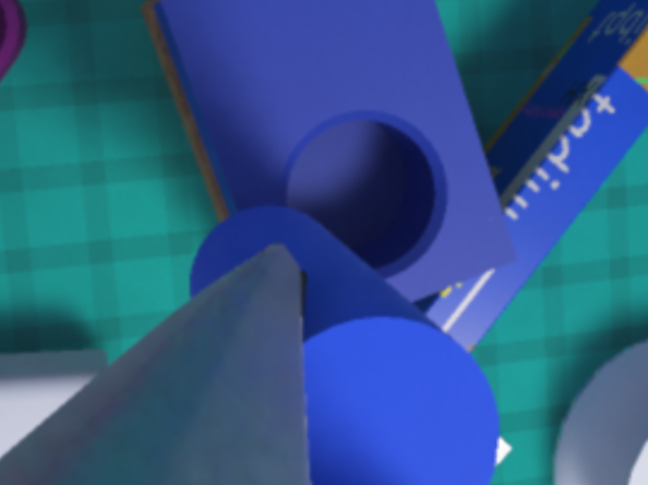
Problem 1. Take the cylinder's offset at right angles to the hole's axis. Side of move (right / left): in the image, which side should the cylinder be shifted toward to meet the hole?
Right
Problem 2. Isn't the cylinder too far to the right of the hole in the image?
No
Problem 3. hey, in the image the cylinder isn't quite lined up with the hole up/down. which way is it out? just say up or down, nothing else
down
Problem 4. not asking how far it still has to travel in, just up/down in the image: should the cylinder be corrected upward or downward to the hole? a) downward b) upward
b
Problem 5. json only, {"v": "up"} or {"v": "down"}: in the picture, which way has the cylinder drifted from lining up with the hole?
{"v": "down"}
